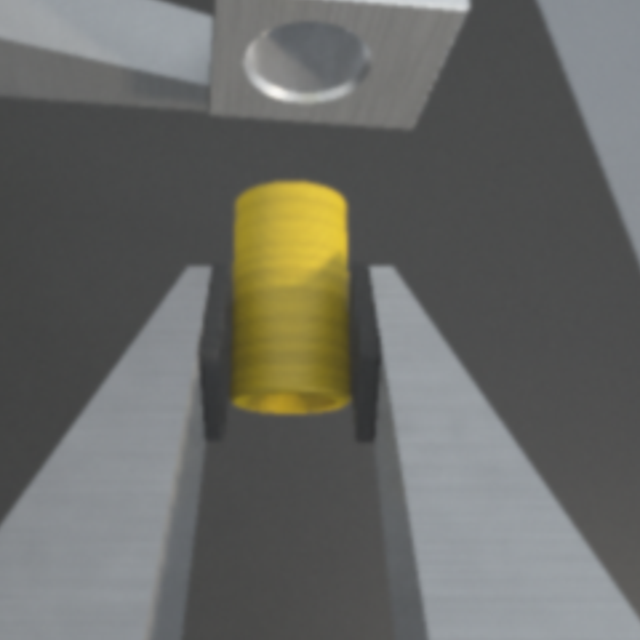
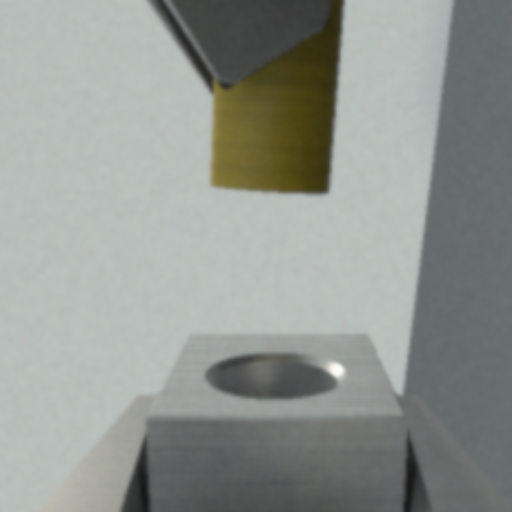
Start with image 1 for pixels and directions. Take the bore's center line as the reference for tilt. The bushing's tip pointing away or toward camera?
toward
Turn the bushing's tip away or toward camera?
away
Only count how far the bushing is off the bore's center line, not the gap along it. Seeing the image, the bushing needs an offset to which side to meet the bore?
The right
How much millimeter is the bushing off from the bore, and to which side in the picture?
2.4 mm to the left
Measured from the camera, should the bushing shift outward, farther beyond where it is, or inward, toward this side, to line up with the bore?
Outward
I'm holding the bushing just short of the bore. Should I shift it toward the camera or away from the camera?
I should shift it away from the camera.
